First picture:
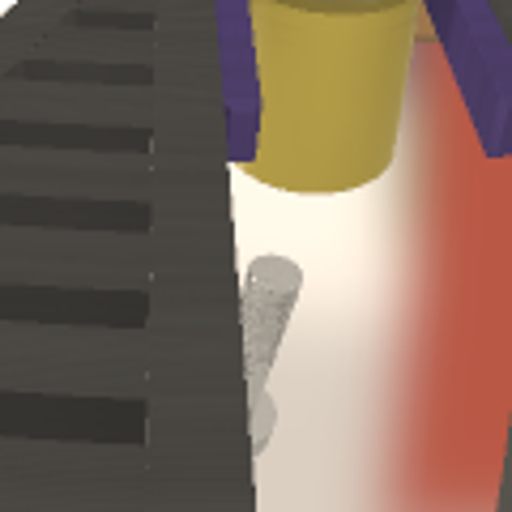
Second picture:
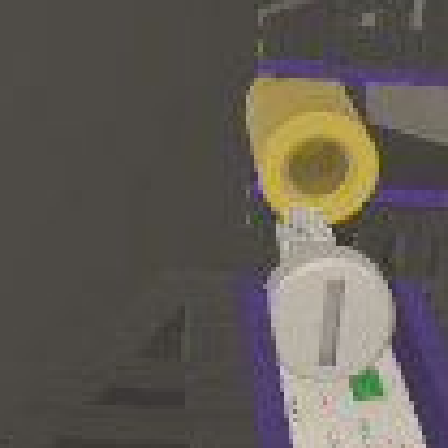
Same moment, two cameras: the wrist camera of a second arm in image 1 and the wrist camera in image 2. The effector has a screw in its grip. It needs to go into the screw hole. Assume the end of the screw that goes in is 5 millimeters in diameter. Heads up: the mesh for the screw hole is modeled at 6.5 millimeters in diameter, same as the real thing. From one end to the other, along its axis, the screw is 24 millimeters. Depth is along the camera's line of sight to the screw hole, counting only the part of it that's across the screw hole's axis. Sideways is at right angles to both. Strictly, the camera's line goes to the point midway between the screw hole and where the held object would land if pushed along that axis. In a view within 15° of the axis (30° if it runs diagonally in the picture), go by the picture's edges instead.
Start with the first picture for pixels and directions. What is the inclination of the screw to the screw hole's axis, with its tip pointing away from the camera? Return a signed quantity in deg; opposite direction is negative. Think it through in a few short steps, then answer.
Tip at (276, 272)
10 mm back along its center line: (251, 345)
If it were straight, that would be at (264, 348)
The difference has a component of 1.0 px away from the camera
At about 7.49 px/mm, that's 1.0 / 7.49 = 0.1 mm
Its rear end leans asin(0.1 / 10) = 1° that way, so its tip points towards the camera
=> -1

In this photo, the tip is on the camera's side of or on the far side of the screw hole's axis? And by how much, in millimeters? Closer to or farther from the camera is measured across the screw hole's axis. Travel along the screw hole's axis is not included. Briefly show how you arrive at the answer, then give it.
The first picture: tip at (276, 272), screw hole at (308, 145)
The second picture: tip at (301, 228), screw hole at (319, 171)
Let g be the gap along the axis, d the offset away from the first picture's camera, and s the offset to the right in the first picture
s ≈ -1.1 mm
In the first picture it looks 11.5 mm out along the axis: 0.82 g - 0.57 d = 11.5
In the second picture it looks -3.3 mm across the axis (right is positive): -0.97 d - 0.24 s = -3.3
Solving: g = 16.6 mm, d = 3.7 mm
=> 3.7 mm to the far side
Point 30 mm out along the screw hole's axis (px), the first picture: (268, 401)
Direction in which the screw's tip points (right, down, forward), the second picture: [0.08, -0.15, 0.98]
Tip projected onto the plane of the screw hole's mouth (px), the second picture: (284, 166)
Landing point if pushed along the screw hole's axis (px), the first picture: (297, 117)
